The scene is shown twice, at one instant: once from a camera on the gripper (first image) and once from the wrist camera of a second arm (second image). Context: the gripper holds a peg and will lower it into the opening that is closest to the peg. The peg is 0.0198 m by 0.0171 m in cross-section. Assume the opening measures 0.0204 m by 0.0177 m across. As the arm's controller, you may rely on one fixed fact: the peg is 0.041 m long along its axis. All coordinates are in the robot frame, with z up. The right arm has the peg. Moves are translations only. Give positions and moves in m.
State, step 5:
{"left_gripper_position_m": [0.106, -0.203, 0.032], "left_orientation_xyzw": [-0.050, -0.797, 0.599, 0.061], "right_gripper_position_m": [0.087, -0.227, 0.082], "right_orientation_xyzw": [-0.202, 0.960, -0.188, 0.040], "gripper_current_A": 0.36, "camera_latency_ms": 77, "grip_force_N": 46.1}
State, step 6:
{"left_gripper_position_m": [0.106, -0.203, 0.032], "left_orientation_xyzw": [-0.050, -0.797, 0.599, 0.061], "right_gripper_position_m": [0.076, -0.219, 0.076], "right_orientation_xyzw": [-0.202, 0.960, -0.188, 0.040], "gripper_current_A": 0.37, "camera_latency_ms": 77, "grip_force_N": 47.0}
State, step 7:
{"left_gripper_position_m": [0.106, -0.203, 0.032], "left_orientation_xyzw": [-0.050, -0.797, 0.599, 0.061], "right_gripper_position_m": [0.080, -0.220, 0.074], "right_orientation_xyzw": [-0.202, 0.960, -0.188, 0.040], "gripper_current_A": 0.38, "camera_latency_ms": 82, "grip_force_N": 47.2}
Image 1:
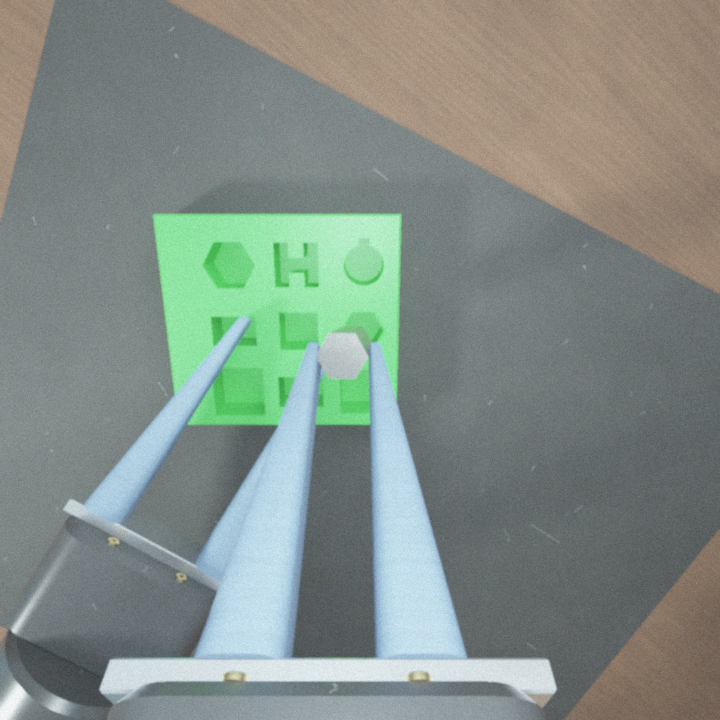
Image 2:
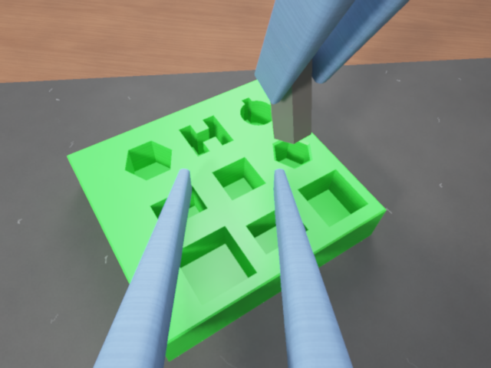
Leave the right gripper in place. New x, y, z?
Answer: [0.080, -0.220, 0.074]
